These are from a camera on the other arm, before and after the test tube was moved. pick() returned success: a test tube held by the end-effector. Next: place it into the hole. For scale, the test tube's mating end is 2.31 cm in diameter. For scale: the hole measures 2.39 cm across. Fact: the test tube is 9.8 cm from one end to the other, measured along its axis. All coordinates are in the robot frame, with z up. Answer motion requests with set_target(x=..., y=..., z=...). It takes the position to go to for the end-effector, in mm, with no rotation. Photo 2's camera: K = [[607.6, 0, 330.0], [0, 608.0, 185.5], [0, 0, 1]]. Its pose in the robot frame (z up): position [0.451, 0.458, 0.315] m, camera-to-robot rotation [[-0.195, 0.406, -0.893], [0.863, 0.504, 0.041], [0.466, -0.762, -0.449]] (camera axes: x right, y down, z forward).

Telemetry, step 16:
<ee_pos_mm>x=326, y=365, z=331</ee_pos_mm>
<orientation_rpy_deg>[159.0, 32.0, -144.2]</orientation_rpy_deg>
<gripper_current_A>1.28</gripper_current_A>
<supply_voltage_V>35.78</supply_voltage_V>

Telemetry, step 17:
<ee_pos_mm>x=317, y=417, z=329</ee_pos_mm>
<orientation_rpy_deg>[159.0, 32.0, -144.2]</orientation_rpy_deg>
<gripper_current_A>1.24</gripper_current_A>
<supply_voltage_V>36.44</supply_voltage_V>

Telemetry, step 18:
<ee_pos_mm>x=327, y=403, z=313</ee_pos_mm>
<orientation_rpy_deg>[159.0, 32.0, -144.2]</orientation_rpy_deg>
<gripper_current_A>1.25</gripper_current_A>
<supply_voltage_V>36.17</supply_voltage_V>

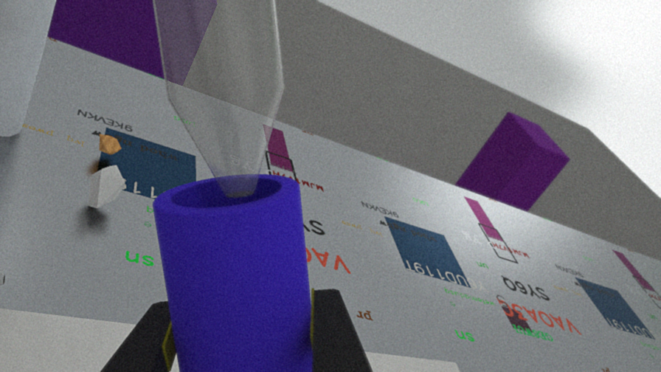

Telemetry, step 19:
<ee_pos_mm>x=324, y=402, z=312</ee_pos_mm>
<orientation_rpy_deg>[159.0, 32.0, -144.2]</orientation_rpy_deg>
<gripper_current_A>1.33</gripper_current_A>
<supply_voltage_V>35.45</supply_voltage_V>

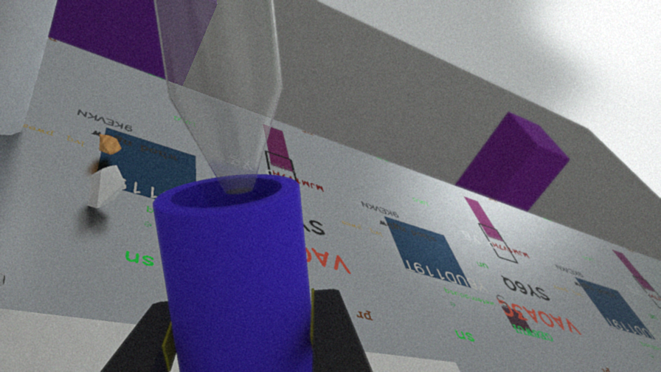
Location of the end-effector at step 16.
x=326, y=365, z=331
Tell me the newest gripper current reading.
1.33 A
